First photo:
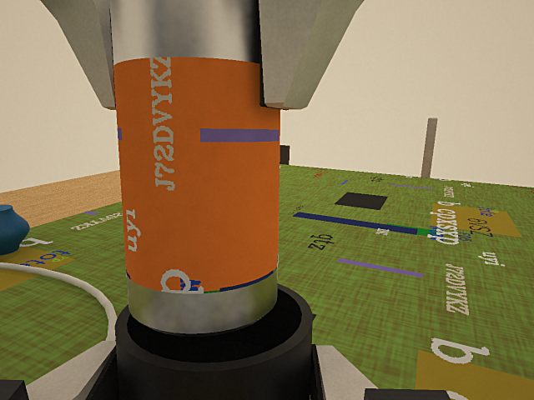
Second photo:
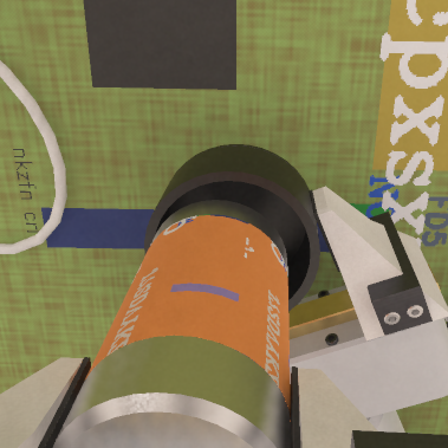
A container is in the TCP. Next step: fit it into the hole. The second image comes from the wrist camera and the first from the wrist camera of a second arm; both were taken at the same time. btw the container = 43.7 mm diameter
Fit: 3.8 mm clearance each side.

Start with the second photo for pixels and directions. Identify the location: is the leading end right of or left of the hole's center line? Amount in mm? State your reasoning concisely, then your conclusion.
Leading end at (219, 259), hole at (231, 253)
Gap along the axis ≈ 2.8 mm
Pushed straight in, it lands at (220, 255)
Its miss has a component of 10.8 px left
Scale that way ≈ 3.06 px/mm
Offset = 10.8 / 3.06 = 3.5 mm
Answer: left, 3.5 mm

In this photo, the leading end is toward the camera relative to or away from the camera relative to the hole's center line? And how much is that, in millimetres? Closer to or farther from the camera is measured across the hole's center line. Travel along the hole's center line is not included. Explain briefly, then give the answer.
The second photo: leading end at (219, 259), hole at (231, 253)
The first photo: leading end at (205, 301), hole at (217, 311)
Let g be the gap along the axis, d the offset away from the second photo's camera, and s the offset to the right in the second photo
s ≈ -3.5 mm
In the second photo it looks 2.4 mm out along the axis: 0.49 g + 0.87 d + 0.02 s = 2.4
In the first photo it looks 3.1 mm out along the axis: 0.89 g - 0.33 d - 0.3 s = 3.1
Solving: g = 2.8 mm, d = 1.3 mm
Answer: away, 1.3 mm
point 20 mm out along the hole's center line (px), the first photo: (216, 248)
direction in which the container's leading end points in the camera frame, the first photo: [-0.01, 0.98, 0.18]
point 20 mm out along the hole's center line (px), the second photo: (225, 287)
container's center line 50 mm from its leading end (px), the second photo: (195, 367)
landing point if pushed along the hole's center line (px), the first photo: (205, 309)

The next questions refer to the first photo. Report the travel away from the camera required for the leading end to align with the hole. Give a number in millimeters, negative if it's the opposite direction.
-1.5

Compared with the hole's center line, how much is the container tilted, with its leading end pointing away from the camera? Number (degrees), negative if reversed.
0
